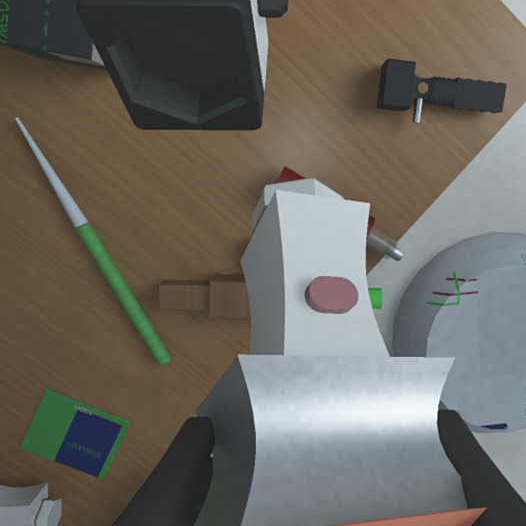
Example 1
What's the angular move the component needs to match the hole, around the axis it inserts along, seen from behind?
21 degrees counterclockwise
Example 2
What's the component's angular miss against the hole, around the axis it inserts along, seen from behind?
21 degrees clockwise
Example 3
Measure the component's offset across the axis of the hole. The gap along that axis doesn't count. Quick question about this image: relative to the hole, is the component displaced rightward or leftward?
It's displaced rightward.
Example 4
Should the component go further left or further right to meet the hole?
left
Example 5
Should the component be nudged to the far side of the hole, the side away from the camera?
No
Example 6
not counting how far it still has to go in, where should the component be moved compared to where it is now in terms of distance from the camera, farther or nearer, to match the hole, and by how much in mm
nearer, 18.2 mm
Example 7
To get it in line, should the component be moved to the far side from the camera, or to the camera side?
To the camera side, 18.2 mm.
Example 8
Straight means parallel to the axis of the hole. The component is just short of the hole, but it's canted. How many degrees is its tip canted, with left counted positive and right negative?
+4°
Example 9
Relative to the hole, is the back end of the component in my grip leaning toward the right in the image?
Yes
